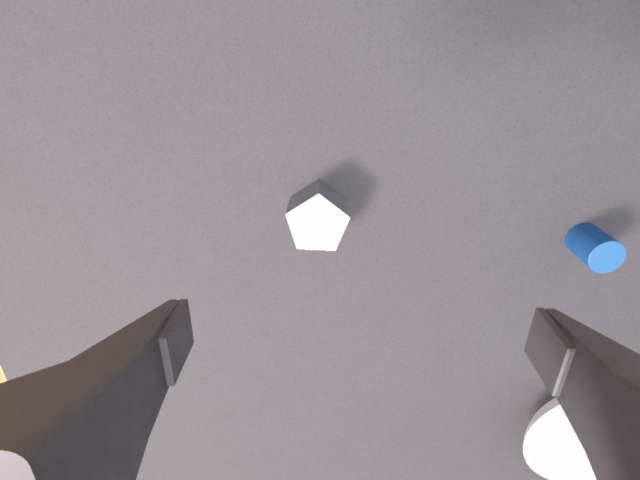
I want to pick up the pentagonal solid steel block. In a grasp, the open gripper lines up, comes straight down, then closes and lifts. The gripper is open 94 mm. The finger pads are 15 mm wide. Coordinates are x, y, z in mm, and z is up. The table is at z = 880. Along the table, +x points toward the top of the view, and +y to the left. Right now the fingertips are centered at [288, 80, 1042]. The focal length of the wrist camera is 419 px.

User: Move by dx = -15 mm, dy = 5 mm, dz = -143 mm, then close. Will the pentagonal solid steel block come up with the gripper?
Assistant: Yes.

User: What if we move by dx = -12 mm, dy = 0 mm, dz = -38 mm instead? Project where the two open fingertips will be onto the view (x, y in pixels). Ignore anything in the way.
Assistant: [225, 285] and [478, 291]

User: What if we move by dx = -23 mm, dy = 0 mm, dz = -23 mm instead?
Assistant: [219, 333] and [486, 340]

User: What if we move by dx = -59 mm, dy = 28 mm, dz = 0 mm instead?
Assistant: [133, 461] and [408, 469]
